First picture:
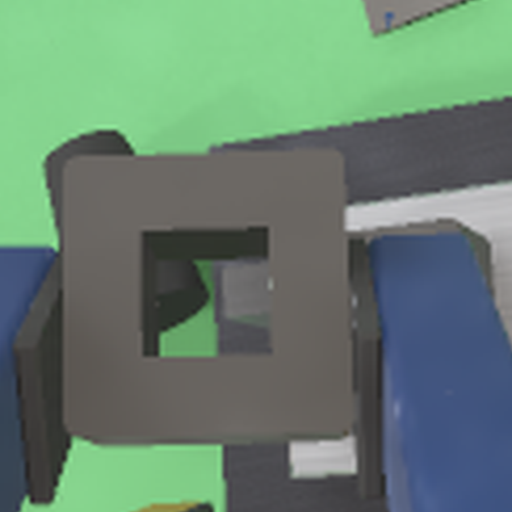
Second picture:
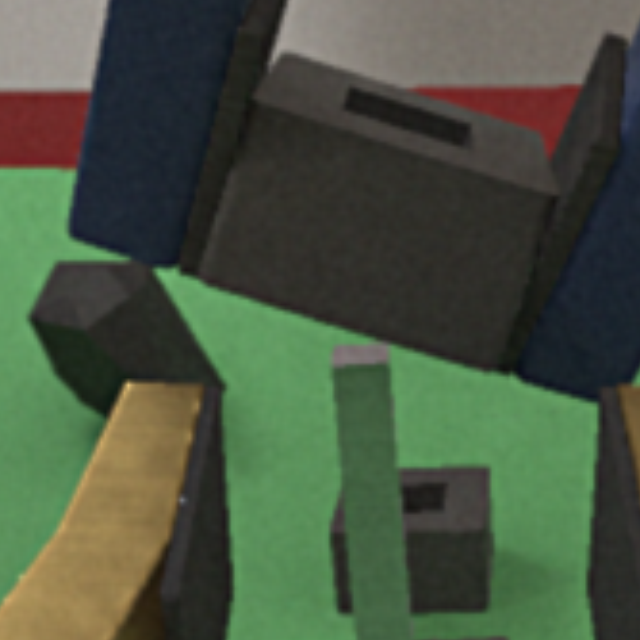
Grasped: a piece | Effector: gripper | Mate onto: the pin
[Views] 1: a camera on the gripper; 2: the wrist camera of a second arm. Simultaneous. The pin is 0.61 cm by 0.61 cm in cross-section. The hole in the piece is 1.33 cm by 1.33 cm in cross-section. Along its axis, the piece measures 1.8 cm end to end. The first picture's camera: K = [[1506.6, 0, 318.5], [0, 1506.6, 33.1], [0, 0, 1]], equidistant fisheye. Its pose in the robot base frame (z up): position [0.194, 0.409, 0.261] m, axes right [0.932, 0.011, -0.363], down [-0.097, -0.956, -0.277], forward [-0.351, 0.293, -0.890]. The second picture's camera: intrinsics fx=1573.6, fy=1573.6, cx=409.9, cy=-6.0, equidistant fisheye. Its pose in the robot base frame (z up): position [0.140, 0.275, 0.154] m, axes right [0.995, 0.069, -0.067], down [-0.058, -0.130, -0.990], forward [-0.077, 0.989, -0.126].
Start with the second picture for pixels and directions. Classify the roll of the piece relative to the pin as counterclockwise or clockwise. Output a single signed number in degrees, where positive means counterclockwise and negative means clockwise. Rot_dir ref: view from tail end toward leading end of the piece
-2

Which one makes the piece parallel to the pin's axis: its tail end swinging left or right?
Left

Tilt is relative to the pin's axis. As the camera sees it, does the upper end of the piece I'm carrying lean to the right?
Yes

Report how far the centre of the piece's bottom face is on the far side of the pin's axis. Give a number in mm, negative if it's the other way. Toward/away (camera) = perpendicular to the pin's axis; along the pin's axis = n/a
-4

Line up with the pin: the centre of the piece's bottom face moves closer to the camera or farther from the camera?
Farther
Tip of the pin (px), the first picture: (246, 290)
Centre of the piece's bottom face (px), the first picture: (216, 316)
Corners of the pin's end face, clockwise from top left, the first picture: (222, 268), (268, 262), (271, 312), (224, 317)
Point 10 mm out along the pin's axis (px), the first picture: (210, 279)
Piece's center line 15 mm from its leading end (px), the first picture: (207, 297)
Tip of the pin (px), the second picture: (360, 354)
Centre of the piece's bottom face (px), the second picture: (353, 284)
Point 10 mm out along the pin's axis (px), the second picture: (353, 265)
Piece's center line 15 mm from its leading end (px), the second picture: (398, 149)
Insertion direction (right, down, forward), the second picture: [0.07, 0.99, 0.13]
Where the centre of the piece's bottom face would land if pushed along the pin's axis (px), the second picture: (360, 368)
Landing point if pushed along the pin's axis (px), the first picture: (248, 324)
